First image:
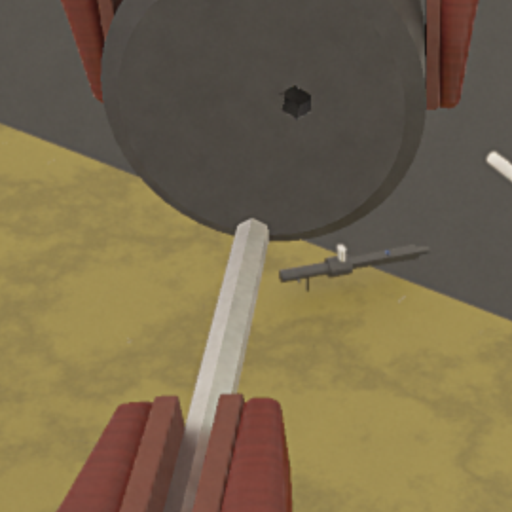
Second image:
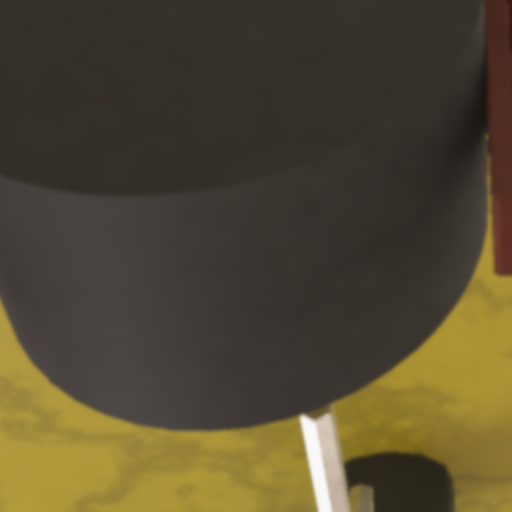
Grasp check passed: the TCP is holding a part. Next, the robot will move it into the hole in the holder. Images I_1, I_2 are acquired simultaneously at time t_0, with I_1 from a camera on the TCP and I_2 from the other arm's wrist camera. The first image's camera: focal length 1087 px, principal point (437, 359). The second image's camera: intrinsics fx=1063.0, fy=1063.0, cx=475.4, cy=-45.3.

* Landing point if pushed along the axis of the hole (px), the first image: (280, 119)
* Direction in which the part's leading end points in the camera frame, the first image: [-0.02, -0.60, 0.80]
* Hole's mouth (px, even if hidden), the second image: (303, 240)
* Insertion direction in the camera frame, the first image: [-0.02, -0.60, 0.80]
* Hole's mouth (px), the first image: (295, 103)
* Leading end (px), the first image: (253, 232)
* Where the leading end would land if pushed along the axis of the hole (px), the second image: (282, 221)
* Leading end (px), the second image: (316, 406)
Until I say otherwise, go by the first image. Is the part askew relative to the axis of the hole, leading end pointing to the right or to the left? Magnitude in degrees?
0°
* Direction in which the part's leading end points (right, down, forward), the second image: [-0.02, -0.82, -0.57]
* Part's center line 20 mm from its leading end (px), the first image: (224, 356)
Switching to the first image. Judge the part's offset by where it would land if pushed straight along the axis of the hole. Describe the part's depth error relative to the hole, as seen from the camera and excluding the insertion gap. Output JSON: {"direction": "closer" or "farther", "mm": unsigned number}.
{"direction": "farther", "mm": 2.4}
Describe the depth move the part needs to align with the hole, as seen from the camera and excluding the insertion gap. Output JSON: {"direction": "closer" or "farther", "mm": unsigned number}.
{"direction": "closer", "mm": 2.4}
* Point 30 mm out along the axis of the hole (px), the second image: (338, 451)
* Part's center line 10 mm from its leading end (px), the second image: (326, 465)
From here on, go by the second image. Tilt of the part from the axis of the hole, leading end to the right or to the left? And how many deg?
0°
